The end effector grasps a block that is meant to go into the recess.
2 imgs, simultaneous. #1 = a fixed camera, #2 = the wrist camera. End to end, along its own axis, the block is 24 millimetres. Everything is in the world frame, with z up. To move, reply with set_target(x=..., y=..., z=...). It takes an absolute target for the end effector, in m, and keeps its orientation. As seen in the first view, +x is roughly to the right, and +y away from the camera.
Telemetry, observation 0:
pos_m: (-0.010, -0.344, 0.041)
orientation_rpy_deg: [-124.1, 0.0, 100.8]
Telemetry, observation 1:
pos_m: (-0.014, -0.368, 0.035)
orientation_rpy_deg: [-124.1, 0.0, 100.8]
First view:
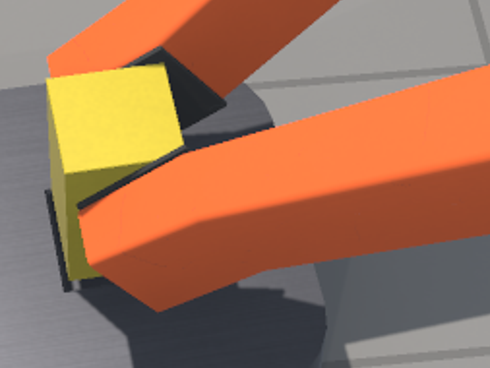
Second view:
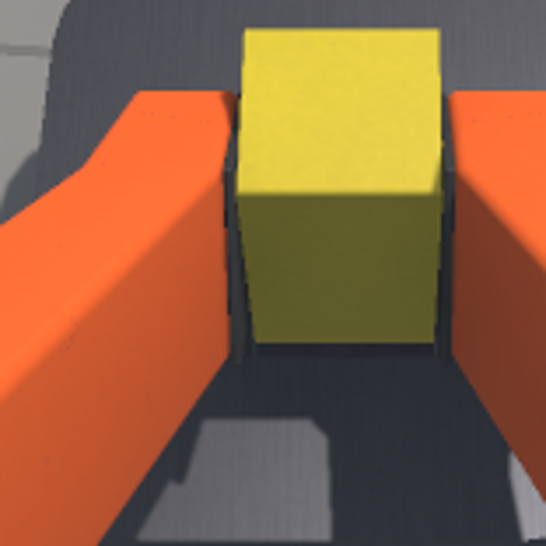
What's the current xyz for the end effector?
(-0.014, -0.368, 0.035)
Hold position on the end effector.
set_target(x=-0.014, y=-0.368, z=0.035)
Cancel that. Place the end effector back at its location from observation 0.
set_target(x=-0.010, y=-0.344, z=0.041)
